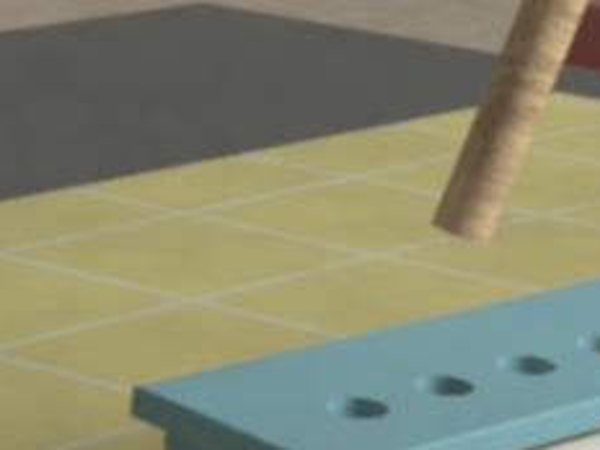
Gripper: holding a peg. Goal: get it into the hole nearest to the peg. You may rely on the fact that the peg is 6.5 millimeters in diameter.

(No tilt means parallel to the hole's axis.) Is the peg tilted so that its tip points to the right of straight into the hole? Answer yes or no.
no

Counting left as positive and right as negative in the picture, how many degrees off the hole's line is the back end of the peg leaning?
-16°

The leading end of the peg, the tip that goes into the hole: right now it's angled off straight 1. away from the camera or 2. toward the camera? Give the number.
2

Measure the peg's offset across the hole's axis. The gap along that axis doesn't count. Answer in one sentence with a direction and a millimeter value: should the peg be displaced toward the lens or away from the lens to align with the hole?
It should be displaced 3.3 mm away from the lens.

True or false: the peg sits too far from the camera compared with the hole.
False
